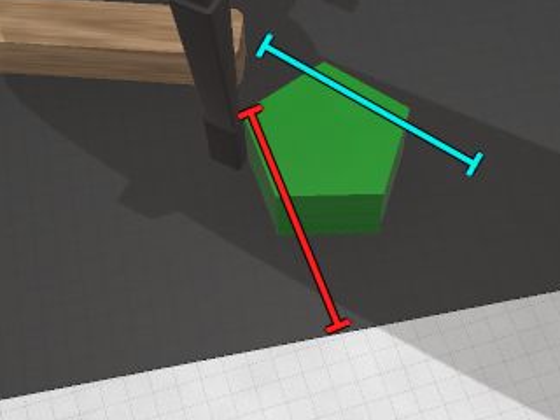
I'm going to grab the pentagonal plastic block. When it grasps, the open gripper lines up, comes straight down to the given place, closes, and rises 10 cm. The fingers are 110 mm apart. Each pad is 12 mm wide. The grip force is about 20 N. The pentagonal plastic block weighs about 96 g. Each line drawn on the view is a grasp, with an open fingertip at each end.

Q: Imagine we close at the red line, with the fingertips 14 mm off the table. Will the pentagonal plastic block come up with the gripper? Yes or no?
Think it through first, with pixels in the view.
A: Open fingertips: (250, 111) and (338, 326)
Way in: clear.
The fingers overlap it by 19 mm from their tips.
Width at the pads: 48 mm
Once gripped, the pads press on it about 20° from head-on.
Weight: about 96 g
Center of mass: (326, 155), 23 mm horizontally from the middle of where it's gripped
The pads can hold that.
Answer: Yes
